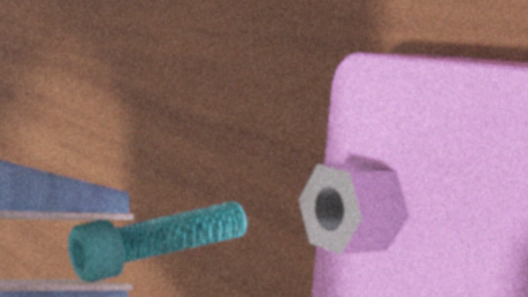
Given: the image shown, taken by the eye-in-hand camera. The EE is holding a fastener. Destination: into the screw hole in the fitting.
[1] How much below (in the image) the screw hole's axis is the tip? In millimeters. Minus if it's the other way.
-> 1
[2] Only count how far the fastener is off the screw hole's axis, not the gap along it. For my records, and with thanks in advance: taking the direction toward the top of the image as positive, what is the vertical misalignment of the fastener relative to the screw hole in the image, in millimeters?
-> -1 mm
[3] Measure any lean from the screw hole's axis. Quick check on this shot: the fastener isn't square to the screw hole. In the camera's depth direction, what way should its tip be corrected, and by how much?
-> Away from the camera, 2.9°
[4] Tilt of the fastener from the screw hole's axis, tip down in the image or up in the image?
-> Up
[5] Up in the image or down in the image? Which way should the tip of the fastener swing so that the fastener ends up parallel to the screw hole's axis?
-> Down
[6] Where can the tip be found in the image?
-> (236, 218)
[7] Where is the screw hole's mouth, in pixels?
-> (329, 208)
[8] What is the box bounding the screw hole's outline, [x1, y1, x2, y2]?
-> [314, 186, 344, 231]
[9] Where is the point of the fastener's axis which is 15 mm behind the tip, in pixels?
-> (141, 240)
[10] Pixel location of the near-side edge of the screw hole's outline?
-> (344, 207)
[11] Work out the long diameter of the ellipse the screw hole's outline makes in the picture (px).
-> 45 px
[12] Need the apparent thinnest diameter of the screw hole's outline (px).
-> 30 px
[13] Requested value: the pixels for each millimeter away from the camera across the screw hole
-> 4.6
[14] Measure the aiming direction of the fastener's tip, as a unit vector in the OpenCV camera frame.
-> [0.91, -0.18, 0.36]
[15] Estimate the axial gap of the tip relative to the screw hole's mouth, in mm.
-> 17 mm
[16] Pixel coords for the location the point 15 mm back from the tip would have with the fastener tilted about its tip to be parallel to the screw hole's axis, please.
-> (141, 223)
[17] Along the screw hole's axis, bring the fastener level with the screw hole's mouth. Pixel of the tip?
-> (332, 213)
